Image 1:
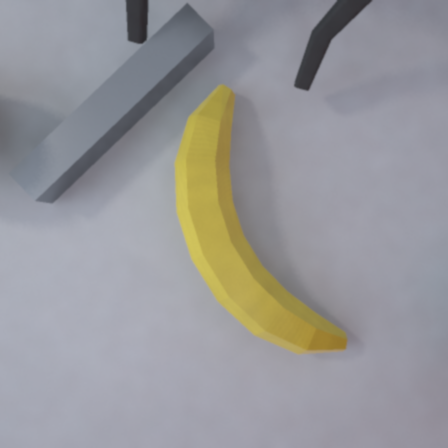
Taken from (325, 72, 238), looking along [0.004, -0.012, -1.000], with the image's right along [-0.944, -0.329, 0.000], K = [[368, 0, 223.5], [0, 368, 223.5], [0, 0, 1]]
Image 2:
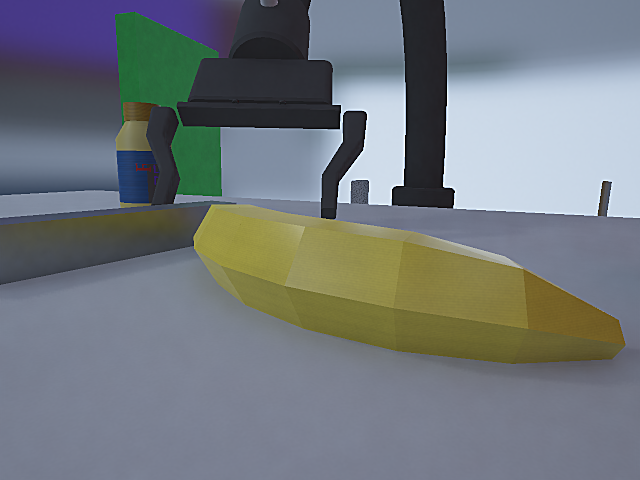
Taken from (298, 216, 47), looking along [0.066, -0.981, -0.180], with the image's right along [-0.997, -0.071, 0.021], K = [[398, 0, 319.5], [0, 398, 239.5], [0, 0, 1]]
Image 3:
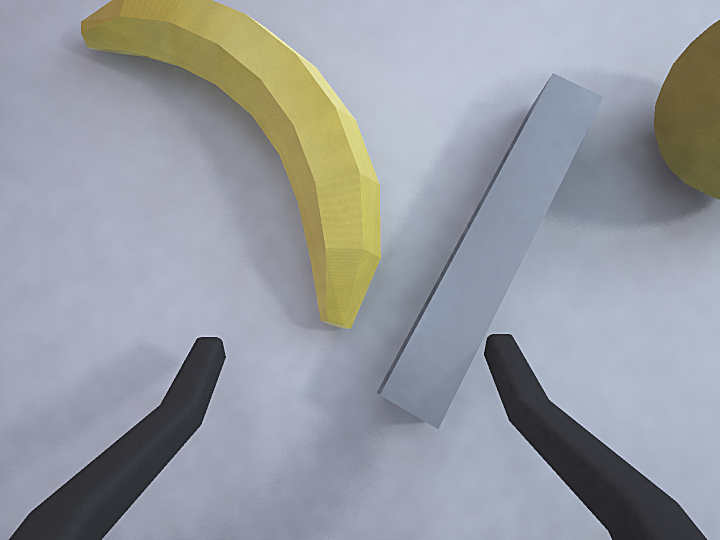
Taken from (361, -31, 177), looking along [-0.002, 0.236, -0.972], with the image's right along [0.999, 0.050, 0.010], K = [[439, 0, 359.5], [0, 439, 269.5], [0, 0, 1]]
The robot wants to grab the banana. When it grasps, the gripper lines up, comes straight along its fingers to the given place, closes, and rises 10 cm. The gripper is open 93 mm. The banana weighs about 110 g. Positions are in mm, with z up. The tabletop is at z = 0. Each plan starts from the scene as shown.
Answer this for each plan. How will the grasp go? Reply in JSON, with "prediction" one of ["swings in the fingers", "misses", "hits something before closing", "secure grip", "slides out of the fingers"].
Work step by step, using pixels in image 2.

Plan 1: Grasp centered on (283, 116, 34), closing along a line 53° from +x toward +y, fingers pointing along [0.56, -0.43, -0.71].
Open fingertips: (262, 244) and (473, 208)
Their height above the table: 34 mm
Way in: clear.
Between the pads: nothing. They close 2 mm short of it.
Answer: {"prediction": "misses"}

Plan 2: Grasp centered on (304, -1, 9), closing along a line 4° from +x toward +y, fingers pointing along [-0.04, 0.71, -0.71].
Open fingertips: (251, 235) and (418, 238)
Their height above the table: 9 mm
Way in: a finger hits the banana at (246, 225).
Answer: {"prediction": "hits something before closing"}

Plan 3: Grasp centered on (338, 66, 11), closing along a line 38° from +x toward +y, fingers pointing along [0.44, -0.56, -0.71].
Open fingertips: (108, 272) and (336, 246)
Their height above the table: 11 mm
Way in: clear.
The fingers overlap it by 33 mm from their tips.
Width at the pads: 34 mm
Once gripped, the pads press on it head-on.
Weight: about 110 g
Center of mass: (293, 257)
The pads can hold that.
Answer: {"prediction": "secure grip"}

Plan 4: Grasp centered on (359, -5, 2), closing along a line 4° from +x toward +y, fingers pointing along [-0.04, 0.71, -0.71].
Open fingertips: (158, 241) and (320, 245)
Their height above the table: 2 mm
Way in: a finger hits the steel bar at (164, 210).
Answer: {"prediction": "hits something before closing"}

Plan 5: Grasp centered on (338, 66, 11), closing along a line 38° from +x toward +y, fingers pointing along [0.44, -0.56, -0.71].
Open fingertips: (112, 271) and (338, 245)
Their height above the table: 11 mm
Way in: clear.
The fingers overlap it by 33 mm from their tips.
Width at the pads: 34 mm
Once gripped, the pads press on it head-on.
Weight: about 110 g
Center of mass: (293, 257)
The pads can hold that.
Answer: {"prediction": "secure grip"}

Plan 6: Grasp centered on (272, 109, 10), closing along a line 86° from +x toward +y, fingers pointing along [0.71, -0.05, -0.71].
Open fingertips: (476, 395) and (419, 263)
Their height above the table: 10 mm
Way in: clear.
The fingers overlap it by 23 mm from their tips.
Width at the pads: 31 mm
Once gripped, the pads press on it about 10° from head-on.
Weight: about 110 g
Center of mass: (293, 257)
The pads can hold that.
Answer: {"prediction": "secure grip"}
